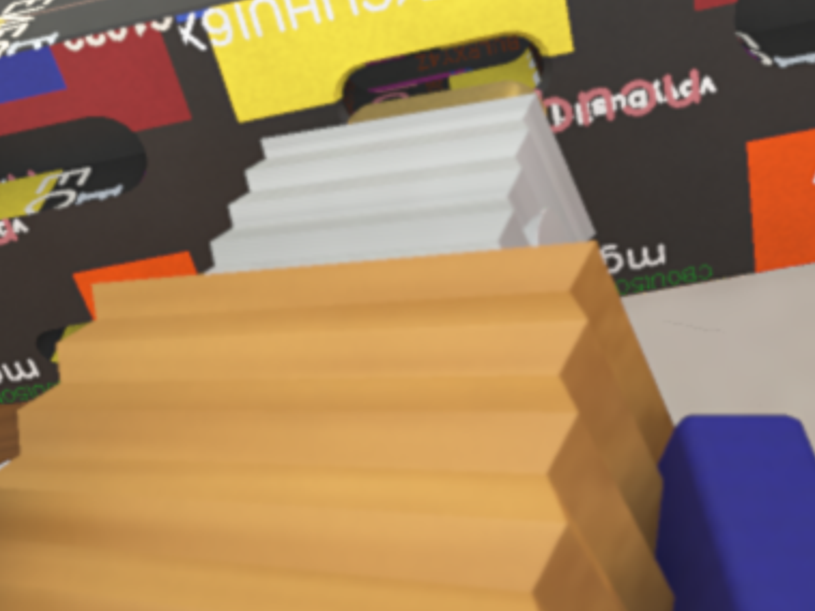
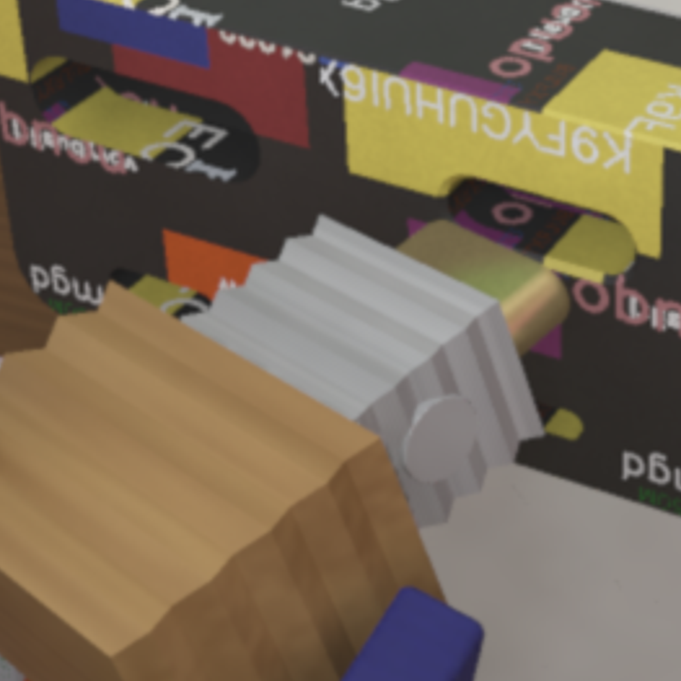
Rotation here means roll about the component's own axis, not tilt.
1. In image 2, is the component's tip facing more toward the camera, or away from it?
Away
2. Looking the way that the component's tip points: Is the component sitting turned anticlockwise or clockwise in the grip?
Anticlockwise
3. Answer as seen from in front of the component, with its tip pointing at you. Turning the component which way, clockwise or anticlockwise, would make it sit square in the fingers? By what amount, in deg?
28° anticlockwise
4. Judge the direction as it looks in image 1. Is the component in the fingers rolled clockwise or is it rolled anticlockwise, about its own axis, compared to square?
Anticlockwise
